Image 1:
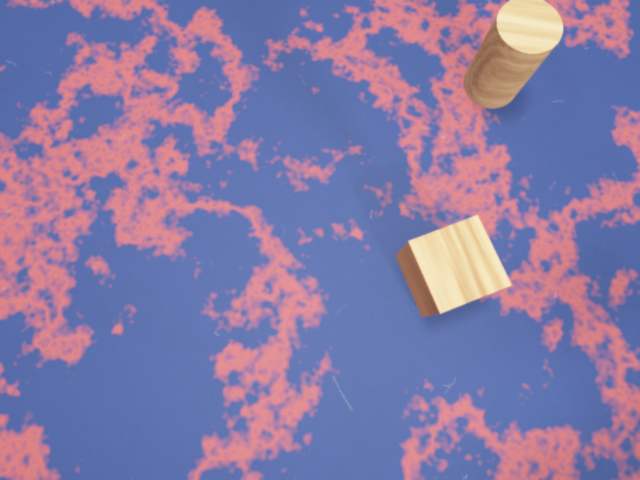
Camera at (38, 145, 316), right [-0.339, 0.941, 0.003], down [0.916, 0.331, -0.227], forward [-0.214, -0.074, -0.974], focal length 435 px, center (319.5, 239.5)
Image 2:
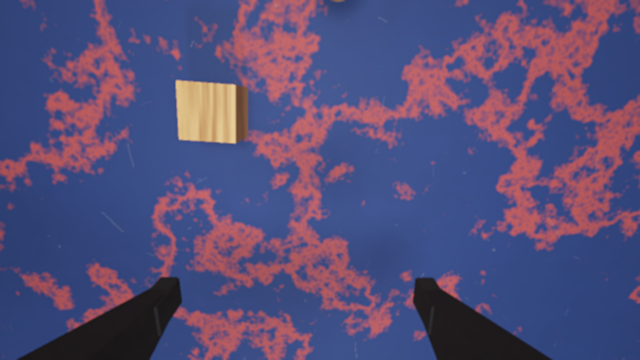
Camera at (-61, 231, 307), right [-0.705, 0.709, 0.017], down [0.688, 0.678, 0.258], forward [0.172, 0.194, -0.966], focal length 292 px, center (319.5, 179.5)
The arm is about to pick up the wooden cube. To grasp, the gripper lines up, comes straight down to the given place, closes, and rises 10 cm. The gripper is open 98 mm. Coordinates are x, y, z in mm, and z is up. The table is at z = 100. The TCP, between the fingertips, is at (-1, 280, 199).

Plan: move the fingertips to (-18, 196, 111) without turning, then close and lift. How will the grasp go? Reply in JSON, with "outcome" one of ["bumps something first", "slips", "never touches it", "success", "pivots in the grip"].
{"outcome": "success"}

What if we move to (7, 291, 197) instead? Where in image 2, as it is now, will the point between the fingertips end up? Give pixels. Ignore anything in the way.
(303, 314)

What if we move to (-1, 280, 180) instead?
(300, 265)
